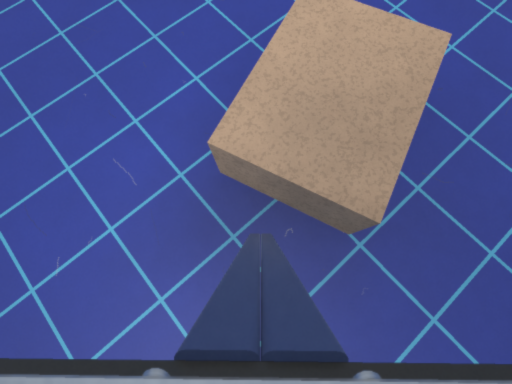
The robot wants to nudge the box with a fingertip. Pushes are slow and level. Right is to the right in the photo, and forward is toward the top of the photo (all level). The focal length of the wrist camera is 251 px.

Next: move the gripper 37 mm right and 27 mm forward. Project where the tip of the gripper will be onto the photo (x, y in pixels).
[337, 181]

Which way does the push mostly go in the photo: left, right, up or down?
right

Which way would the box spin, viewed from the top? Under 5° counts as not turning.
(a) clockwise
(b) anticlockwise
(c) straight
b

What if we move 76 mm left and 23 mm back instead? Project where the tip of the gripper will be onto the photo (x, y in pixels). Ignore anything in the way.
[83, 294]

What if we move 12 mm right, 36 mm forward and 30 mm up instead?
[291, 132]

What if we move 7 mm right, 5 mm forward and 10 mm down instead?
[275, 231]

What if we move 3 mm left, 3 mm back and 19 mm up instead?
[252, 242]

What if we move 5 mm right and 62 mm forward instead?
[270, 118]
